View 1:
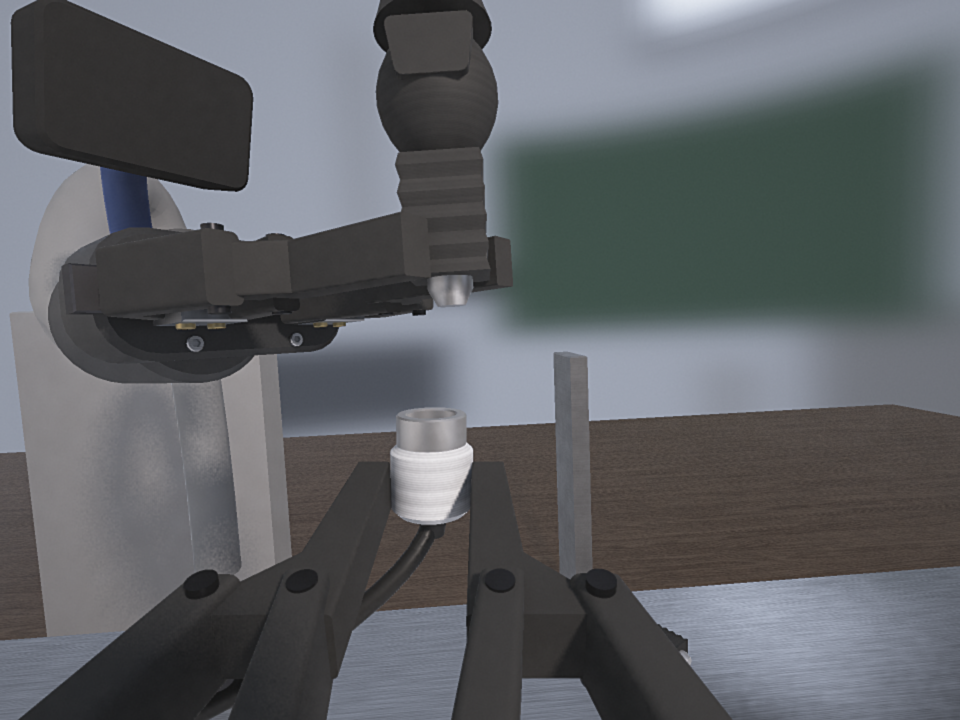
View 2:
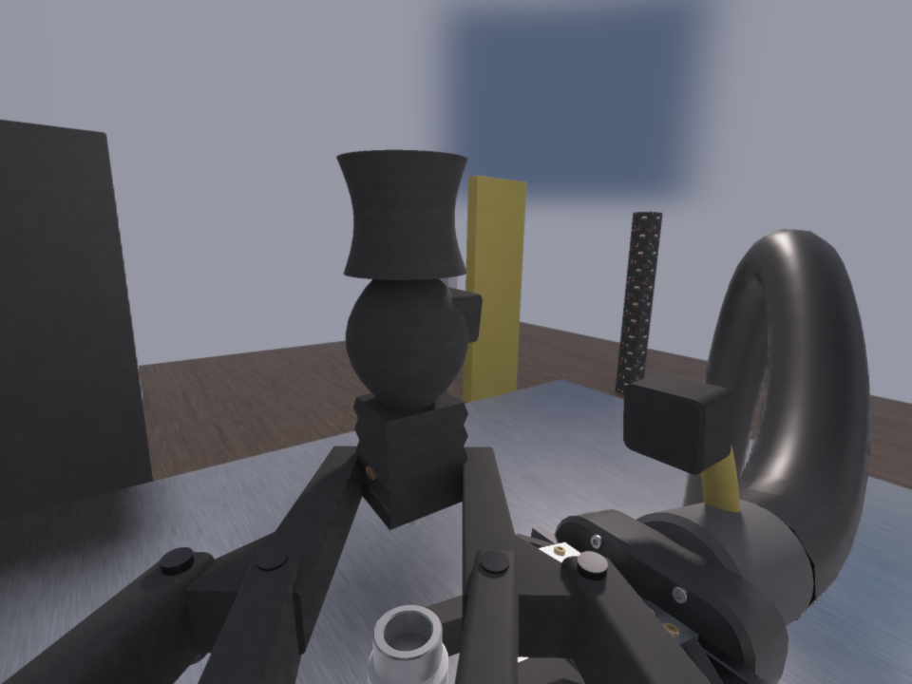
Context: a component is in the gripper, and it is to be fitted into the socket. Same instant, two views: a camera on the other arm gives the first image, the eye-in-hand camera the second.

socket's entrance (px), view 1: [431, 413]
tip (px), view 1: [451, 305]
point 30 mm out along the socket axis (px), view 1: [429, 287]
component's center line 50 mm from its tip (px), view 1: [436, 80]
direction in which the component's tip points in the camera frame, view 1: [0.07, 1.00, 0.04]
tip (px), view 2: [412, 517]
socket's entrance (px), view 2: [407, 629]
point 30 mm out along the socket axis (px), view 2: [405, 516]
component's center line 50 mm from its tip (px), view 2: [407, 319]
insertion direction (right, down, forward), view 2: [0.00, 0.98, 0.18]
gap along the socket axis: 26 mm
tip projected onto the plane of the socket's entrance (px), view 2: [414, 607]
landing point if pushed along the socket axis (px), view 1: [452, 417]
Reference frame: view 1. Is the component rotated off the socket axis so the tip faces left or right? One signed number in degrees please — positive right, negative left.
3
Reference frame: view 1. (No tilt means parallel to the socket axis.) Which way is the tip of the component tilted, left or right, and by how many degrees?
Right, 3 degrees
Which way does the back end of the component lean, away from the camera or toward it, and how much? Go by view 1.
Away from the camera, 3 degrees.
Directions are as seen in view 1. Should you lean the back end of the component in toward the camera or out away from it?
toward
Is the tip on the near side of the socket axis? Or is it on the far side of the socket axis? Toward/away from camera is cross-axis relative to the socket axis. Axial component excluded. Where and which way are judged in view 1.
near side
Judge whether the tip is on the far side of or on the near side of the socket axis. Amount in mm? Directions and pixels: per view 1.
near side, 5 mm
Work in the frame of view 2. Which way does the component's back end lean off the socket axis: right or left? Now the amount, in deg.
left, 1°
